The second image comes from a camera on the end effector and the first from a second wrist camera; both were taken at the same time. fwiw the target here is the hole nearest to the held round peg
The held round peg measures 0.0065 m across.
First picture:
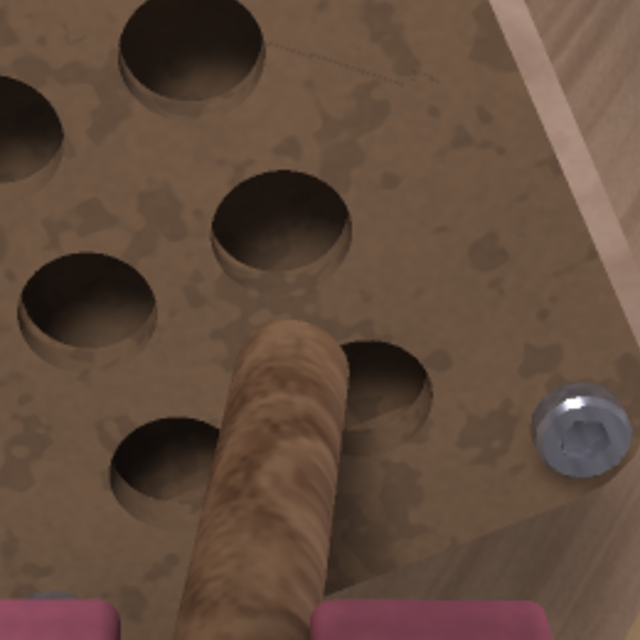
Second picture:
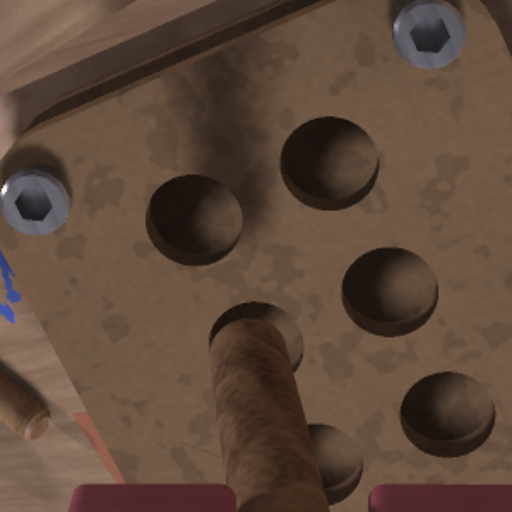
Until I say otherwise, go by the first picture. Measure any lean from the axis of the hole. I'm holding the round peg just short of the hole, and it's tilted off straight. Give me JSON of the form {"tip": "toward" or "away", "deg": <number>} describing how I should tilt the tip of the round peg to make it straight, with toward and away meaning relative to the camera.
{"tip": "toward", "deg": 2}
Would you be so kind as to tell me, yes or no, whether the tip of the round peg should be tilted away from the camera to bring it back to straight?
No
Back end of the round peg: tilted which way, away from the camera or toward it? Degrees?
Toward the camera, 2°
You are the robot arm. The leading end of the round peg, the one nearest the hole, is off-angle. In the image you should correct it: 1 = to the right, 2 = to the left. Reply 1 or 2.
2
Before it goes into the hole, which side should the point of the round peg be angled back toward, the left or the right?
It should be angled back toward the left.
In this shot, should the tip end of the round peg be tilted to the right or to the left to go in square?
It should be tilted to the left.
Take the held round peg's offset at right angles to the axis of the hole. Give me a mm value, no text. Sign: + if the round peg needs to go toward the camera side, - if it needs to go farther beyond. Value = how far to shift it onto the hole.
3.9
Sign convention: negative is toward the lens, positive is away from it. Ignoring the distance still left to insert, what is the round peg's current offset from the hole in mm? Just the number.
3.9
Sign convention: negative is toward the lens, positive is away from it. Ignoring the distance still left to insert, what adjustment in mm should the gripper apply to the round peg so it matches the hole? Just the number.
-3.9
